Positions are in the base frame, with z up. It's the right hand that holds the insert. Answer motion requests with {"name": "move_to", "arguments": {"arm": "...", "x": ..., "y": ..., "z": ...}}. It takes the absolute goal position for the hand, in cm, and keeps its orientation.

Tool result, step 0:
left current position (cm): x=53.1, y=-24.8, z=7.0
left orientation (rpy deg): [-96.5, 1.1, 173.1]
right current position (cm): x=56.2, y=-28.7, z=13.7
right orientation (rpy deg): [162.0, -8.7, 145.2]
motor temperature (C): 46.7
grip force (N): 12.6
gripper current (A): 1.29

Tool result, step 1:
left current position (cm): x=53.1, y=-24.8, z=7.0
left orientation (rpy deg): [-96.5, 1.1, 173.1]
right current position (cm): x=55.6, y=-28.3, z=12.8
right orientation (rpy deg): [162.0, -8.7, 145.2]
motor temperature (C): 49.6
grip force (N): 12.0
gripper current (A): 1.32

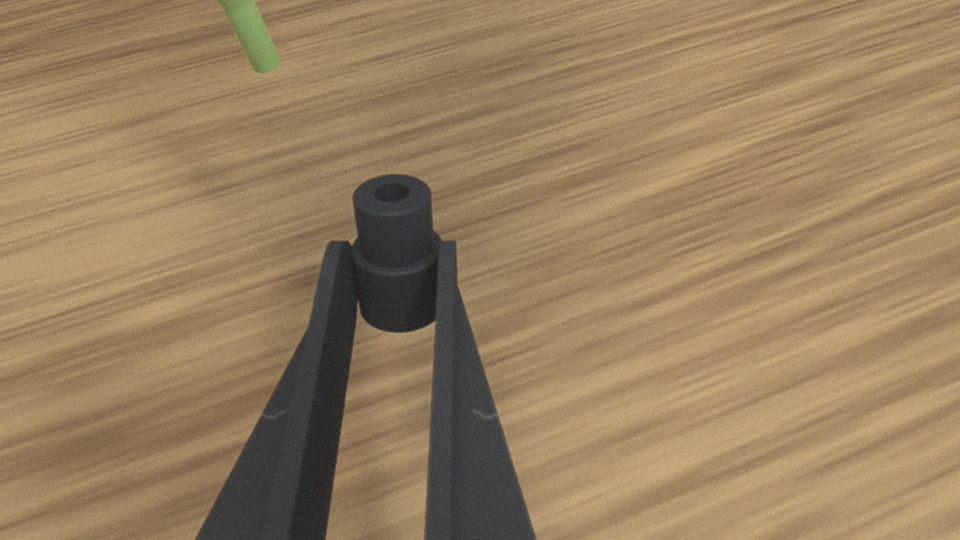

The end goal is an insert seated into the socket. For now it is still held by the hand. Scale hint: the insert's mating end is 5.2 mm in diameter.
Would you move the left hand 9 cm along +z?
{"name": "move_to", "arguments": {"arm": "left", "x": 53.1, "y": -24.8, "z": 16.0}}

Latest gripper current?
1.32 A
